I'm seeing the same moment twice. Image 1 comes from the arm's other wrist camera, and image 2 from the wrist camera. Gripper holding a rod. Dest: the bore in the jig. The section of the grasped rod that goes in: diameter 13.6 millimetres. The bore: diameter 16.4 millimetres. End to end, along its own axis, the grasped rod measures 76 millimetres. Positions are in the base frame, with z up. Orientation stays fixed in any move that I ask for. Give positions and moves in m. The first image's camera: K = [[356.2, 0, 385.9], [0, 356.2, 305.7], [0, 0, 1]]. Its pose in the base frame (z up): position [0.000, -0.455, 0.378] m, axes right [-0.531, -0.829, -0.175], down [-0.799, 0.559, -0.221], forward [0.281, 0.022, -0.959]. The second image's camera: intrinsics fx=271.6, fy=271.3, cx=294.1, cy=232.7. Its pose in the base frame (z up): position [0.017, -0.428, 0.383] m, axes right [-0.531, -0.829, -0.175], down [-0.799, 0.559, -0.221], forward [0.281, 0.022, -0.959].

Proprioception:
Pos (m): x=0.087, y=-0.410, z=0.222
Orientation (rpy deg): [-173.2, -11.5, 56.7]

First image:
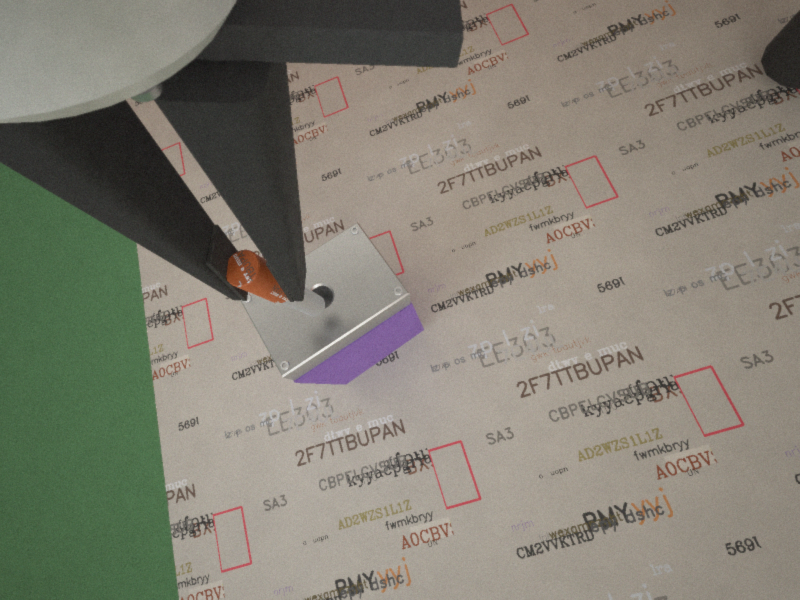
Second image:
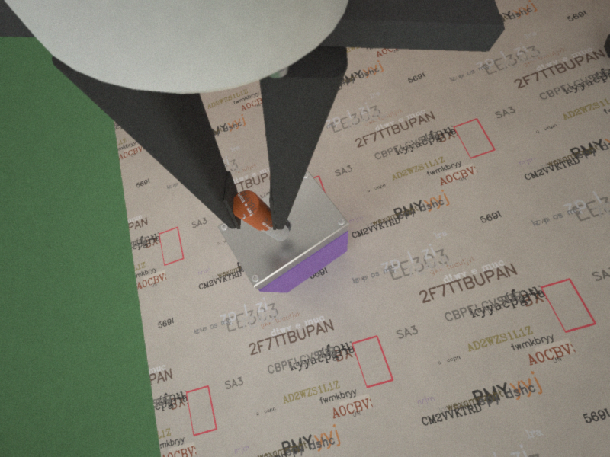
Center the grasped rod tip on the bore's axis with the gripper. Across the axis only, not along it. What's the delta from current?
x=0.014, y=-0.004, z=0.000
